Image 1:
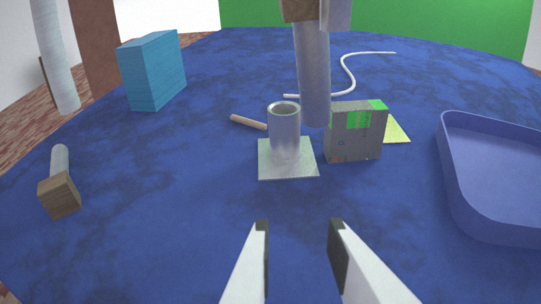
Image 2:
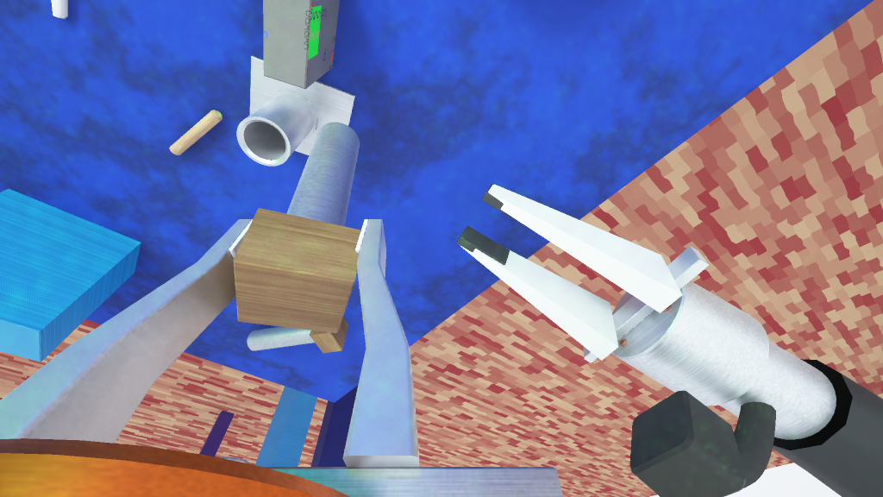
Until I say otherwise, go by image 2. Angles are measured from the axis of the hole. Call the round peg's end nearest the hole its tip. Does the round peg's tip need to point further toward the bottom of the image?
Yes
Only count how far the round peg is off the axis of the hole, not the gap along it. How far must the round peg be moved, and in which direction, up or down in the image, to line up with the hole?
4.6 mm down
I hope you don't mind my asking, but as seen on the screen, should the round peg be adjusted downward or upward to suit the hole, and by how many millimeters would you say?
Downward, 4.6 mm
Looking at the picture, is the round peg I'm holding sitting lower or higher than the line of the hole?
higher
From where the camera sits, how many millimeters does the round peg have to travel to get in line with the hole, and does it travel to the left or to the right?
43.7 mm, to the left
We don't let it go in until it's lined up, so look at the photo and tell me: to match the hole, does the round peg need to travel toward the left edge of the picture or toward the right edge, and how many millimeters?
Toward the left edge, 43.7 mm
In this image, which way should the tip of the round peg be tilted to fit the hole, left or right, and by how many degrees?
Right, 4 degrees
